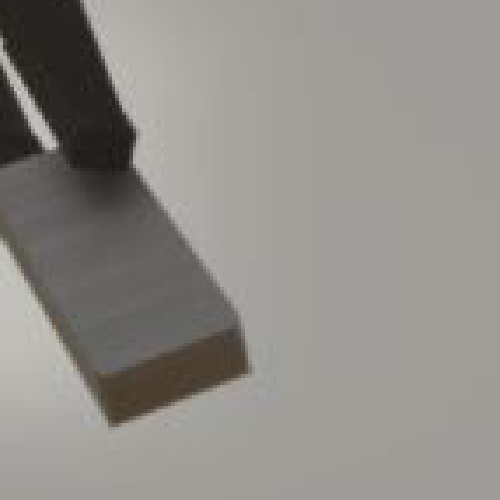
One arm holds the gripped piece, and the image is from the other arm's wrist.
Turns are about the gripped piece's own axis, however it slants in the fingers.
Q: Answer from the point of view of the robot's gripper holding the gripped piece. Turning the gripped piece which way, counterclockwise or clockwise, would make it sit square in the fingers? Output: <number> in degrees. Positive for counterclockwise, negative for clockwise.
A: 26
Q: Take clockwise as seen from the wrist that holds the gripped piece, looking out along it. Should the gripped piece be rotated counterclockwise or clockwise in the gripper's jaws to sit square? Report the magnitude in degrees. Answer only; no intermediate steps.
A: 26 deg counterclockwise
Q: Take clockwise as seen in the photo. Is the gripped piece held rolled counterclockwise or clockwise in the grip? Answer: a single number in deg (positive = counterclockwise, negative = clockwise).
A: 26
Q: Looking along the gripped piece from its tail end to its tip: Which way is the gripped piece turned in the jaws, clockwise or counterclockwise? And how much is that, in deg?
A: 26 deg clockwise
